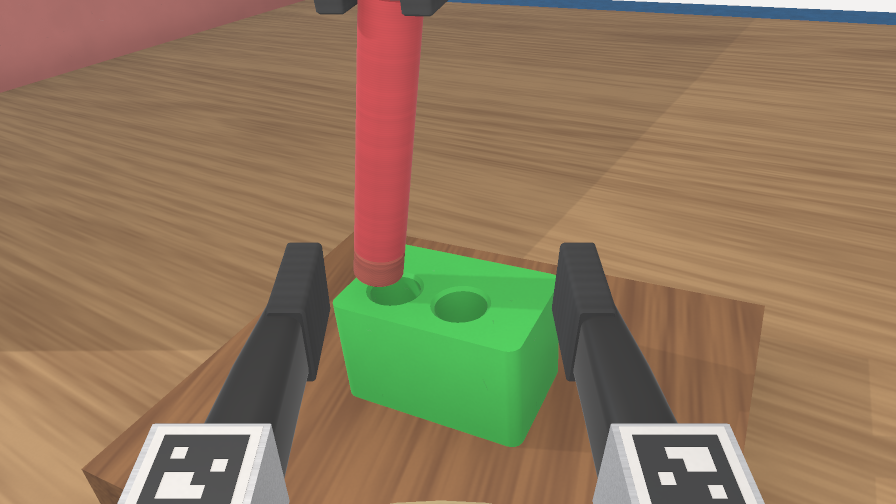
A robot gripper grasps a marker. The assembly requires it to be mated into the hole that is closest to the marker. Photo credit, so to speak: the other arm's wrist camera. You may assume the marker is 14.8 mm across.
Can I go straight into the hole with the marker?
No. Swing the marker's top 9 degrees left and 9 degrees away from the camera, pivoting on its lower end. Move the marker 0.4 cm right and 0.2 cm toward the camera. Then slide it straight in.

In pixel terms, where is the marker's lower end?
(378, 272)

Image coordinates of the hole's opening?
(395, 288)

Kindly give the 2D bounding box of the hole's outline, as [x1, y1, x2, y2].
[369, 273, 420, 303]

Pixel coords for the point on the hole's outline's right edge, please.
(420, 284)

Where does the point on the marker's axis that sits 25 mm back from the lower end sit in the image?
(381, 203)

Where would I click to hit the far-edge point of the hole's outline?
(392, 274)

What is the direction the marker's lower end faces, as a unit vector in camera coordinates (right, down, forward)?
[-0.10, 0.77, 0.63]

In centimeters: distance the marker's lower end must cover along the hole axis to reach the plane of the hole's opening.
0.5 cm

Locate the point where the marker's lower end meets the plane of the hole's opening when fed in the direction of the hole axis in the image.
(380, 287)
